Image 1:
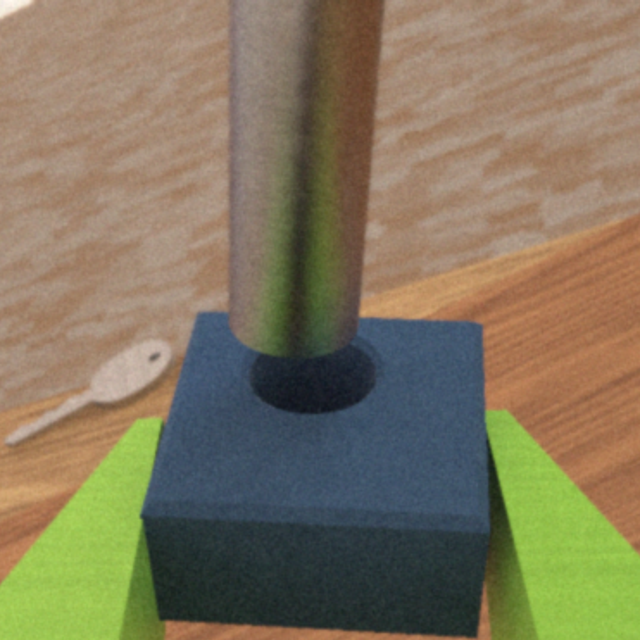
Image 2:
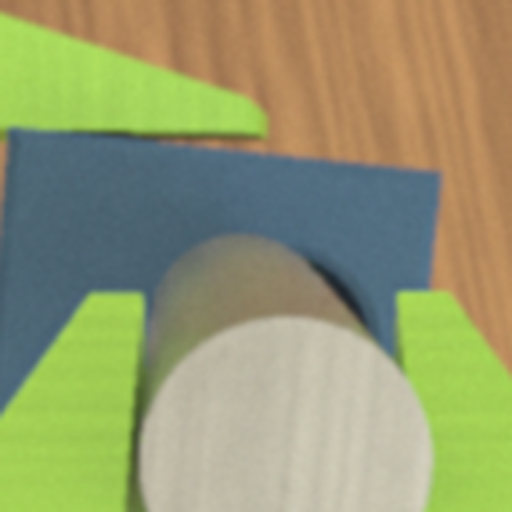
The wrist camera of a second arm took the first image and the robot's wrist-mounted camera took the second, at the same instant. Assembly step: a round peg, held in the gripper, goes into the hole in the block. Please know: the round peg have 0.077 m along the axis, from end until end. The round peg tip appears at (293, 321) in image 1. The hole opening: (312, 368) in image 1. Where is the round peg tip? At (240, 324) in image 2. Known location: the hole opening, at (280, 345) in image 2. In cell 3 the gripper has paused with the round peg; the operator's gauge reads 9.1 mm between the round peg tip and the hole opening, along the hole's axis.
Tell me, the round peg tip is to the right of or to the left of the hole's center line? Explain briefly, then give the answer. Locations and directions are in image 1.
Tip at (293, 321), hole at (312, 368)
Gap along the axis ≈ 9.1 mm
Pushed straight in, it lands at (295, 385)
Its miss has a component of 17.3 px to the left
Scale that way ≈ 8.54 px/mm
Offset = 17.3 / 8.54 = 2.0 mm
So: Left
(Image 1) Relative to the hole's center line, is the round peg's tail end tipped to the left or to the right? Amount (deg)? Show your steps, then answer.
Tip at (293, 321)
30 mm back along its center line: (304, 56)
If it were straight, that would be at (285, 60)
The difference has a component of 19.8 px to the right
At about 10.54 px/mm, that's 19.8 / 10.54 = 1.9 mm
Its tail end leans asin(1.9 / 30) = 4° that way, so its tip points to the left
So: Right, 4 degrees
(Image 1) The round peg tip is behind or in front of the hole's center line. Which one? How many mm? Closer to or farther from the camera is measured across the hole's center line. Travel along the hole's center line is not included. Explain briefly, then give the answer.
Tip at (293, 321), hole at (312, 368)
Gap along the axis ≈ 9.1 mm
Pushed straight in, it lands at (295, 385)
Its miss has a component of 16.8 px toward the viewer
Scale that way ≈ 5.26 px/mm
Offset = 16.8 / 5.26 = 3.2 mm
So: In front, 3.2 mm
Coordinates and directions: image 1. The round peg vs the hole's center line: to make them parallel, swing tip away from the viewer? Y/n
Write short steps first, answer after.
If it were straight, the round peg would be seen about 55° from end-on
It's seen about 57° from end-on
Its tail end leans 57 - 55 = 2° away from the viewer, so its tip points toward the viewer
So: Yes
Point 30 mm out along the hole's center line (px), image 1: (307, 134)
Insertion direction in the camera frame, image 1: [0.01, 0.76, 0.65]
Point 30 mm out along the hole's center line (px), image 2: (282, 360)
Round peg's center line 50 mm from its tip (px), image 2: (265, 398)
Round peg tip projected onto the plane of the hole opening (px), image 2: (241, 321)
